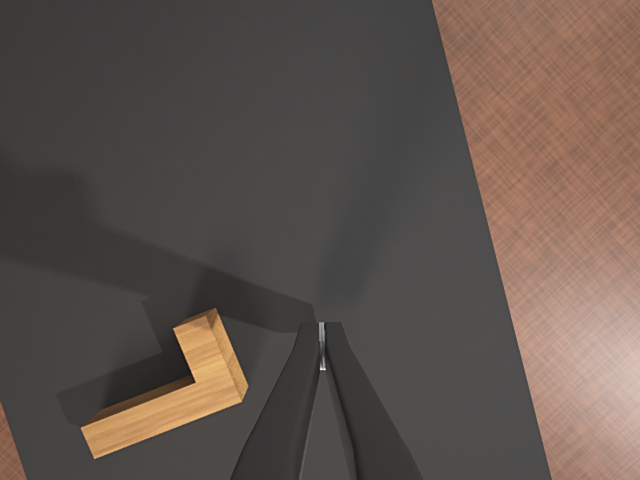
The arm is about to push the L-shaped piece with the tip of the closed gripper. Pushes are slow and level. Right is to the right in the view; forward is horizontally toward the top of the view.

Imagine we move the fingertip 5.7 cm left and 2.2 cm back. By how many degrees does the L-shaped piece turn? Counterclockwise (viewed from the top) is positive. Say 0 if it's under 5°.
0

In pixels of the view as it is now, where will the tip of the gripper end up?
[200, 382]

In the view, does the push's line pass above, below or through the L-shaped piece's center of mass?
Through it
